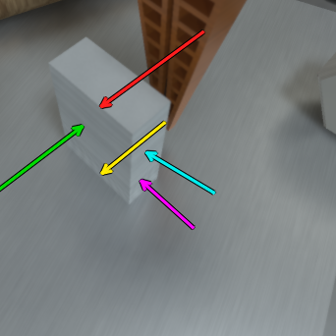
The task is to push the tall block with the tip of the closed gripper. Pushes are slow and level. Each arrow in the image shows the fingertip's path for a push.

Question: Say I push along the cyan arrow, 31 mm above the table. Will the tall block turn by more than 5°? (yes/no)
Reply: no
